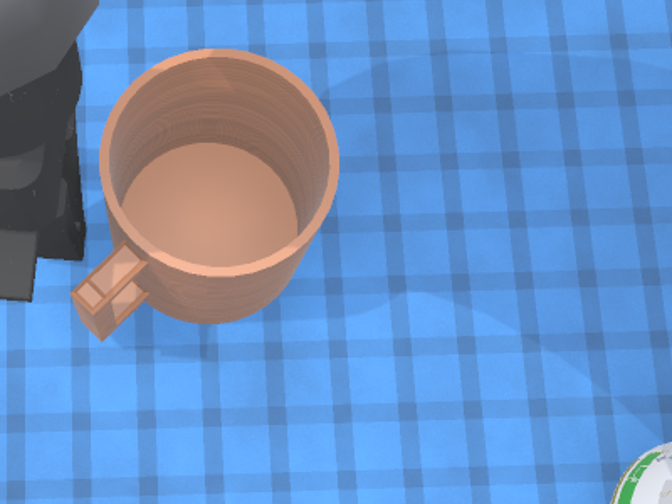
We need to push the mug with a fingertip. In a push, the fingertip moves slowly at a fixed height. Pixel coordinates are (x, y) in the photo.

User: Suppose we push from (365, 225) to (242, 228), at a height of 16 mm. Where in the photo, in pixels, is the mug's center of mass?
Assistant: (201, 213)

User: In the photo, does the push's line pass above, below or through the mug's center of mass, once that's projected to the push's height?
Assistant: Through it

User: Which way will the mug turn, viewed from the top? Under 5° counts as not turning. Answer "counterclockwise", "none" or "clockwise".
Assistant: none
